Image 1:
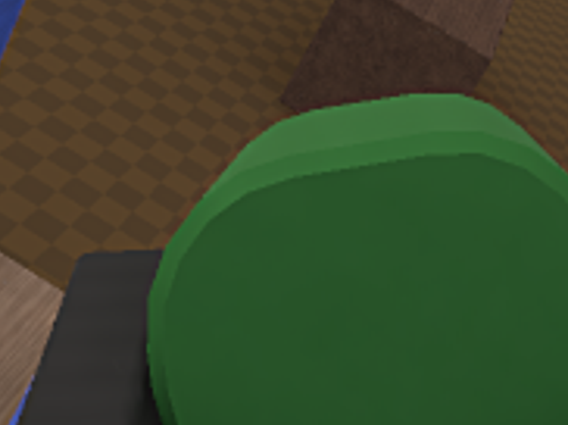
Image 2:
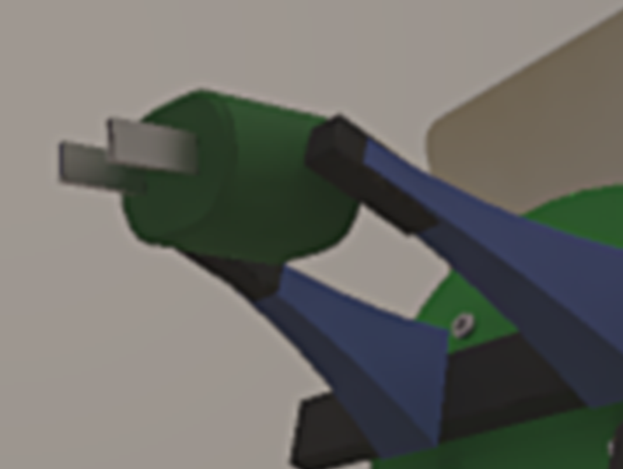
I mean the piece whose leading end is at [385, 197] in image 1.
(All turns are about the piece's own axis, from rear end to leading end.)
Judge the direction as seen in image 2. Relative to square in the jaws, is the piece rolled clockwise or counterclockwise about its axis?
clockwise

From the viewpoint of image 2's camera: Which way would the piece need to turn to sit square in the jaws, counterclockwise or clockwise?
counterclockwise
